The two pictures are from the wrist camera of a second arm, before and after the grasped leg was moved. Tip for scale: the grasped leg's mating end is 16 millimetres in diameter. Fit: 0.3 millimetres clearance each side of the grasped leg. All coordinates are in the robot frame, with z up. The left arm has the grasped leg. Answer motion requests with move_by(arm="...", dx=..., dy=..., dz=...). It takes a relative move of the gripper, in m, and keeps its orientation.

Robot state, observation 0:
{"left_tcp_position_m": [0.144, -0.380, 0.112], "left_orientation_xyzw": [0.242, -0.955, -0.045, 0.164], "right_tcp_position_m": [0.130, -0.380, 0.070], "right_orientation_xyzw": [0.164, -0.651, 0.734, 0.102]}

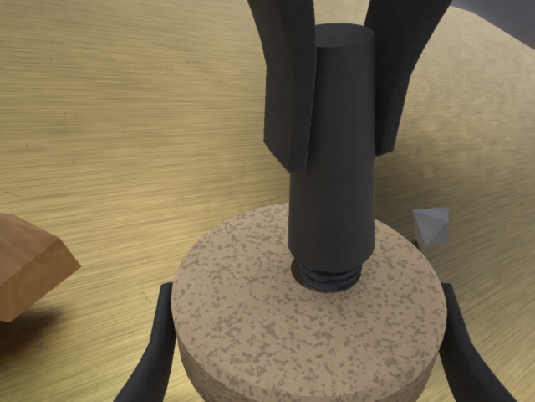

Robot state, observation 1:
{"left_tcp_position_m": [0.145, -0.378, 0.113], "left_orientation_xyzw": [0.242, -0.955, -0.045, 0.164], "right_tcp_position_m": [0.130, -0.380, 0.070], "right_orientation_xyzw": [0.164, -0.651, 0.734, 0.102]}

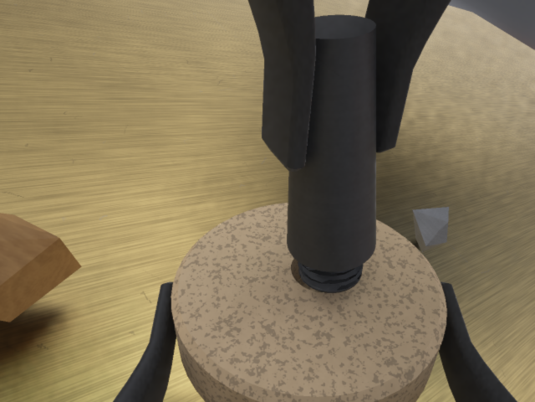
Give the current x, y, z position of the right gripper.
[0.130, -0.380, 0.070]
